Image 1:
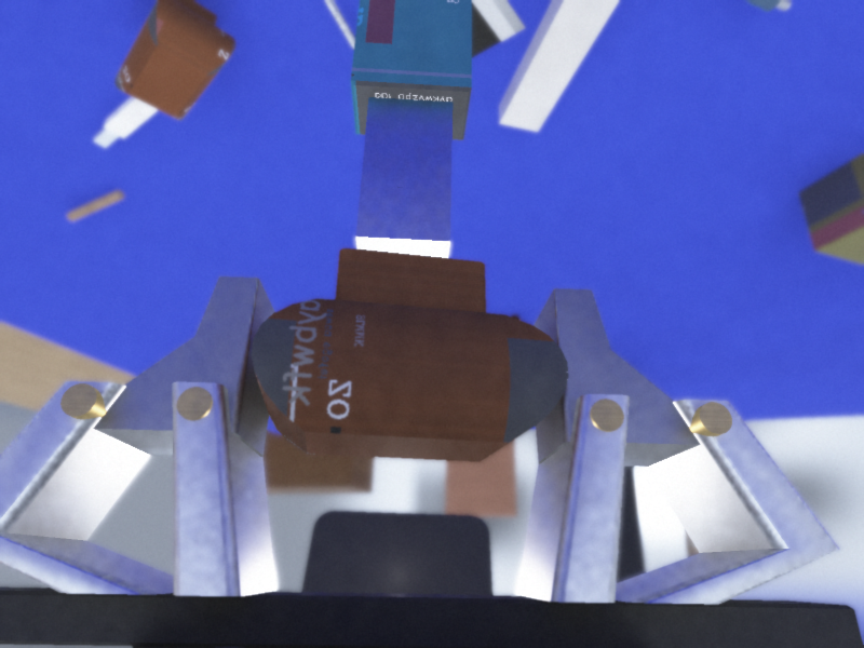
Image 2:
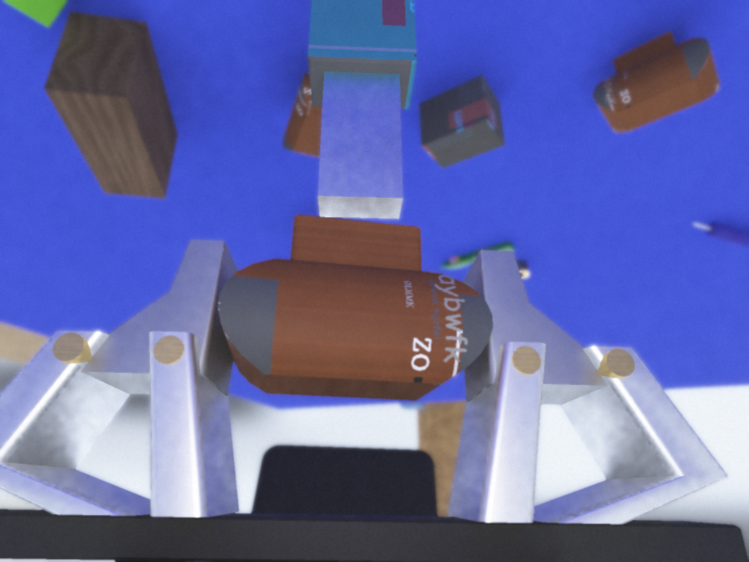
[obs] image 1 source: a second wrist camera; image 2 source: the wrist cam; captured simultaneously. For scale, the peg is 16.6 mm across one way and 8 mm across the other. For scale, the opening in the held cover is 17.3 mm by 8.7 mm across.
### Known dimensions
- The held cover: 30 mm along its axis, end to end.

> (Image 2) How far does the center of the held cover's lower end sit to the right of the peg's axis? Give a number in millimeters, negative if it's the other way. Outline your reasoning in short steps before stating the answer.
Leading end at [353, 238], peg at [360, 207]
Gap along the axis ≈ 6.1 mm
Pushed straight on, it lands at [354, 212]
Its miss has a component of 5.7 px to the left
Scale that way ≈ 4.91 px/mm
Offset = 5.7 / 4.91 = 1.2 mm
Final answer: -1.2

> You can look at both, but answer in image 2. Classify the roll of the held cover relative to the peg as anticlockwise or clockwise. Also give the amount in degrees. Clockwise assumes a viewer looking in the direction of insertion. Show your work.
Across its leading end, its midline runs from [293, 233] to [412, 244]
Matched to the peg, that would run from [293, 236] to [413, 241]
So it's rolled about 7° clockwise
Final answer: 7 degrees clockwise

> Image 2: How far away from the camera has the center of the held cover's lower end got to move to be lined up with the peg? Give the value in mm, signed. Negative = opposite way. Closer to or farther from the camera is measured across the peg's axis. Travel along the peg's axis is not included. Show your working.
Image 2: leading end at [353, 238], peg at [360, 207]
Image 1: leading end at [407, 275], peg at [403, 250]
Let g be the gap along the axis, d the offset away from image 2's camera, and s the offset to the right in image 2
s ≈ -1.2 mm
In image 2 it looks 6.2 mm out along the axis: 0.85 g + 0.52 d = 6.2
In image 1 it looks 4.3 mm out along the axis: 0.86 g - 0.51 d + 0.02 s = 4.3
Solving: g = 6.1 mm, d = 1.9 mm
Final answer: -1.9

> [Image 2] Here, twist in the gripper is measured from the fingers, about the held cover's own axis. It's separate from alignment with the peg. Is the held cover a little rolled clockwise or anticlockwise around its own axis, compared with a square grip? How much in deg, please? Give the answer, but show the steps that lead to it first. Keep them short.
Across its leading end, its midline runs from [293, 233] to [412, 244]
Square in the fingers, that would run from [293, 236] to [413, 241]
So it's rolled about 7° clockwise
Final answer: 7 degrees clockwise
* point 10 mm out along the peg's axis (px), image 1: [400, 300]
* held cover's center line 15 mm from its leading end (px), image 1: [405, 356]
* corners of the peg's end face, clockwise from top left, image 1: [355, 236], [450, 241], [447, 263], [358, 259]
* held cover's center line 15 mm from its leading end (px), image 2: [351, 309]
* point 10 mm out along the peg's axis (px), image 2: [359, 252]
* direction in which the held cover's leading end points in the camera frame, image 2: [0.02, -0.92, 0.40]
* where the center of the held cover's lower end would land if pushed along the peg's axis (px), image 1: [409, 245]

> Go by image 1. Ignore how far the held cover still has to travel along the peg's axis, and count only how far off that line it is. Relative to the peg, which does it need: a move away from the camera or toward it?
away

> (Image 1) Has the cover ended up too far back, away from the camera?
No
